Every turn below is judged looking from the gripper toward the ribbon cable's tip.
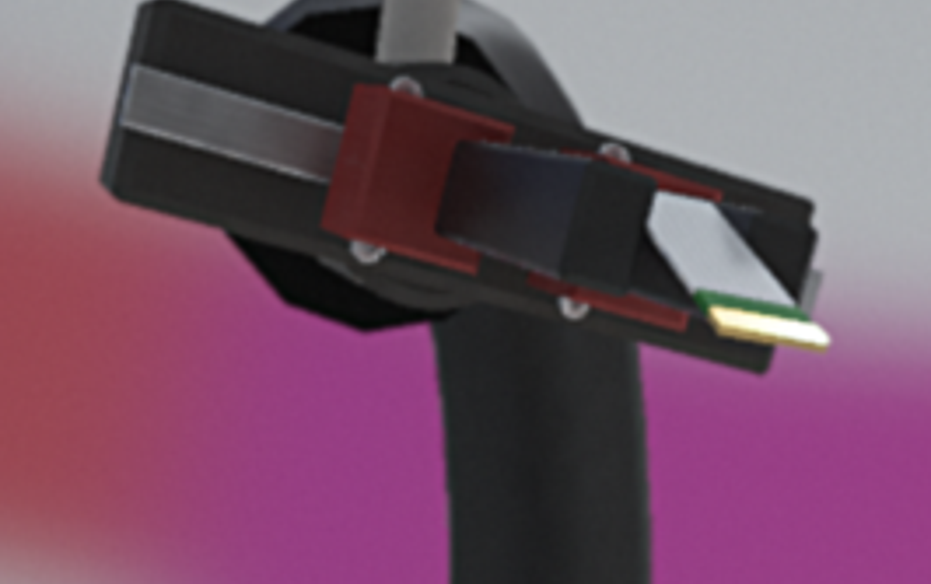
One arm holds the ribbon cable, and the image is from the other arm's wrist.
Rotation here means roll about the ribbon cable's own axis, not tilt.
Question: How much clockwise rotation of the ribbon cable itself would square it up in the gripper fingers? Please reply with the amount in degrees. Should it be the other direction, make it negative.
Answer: -5

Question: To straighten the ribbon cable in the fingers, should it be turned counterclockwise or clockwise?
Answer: counterclockwise
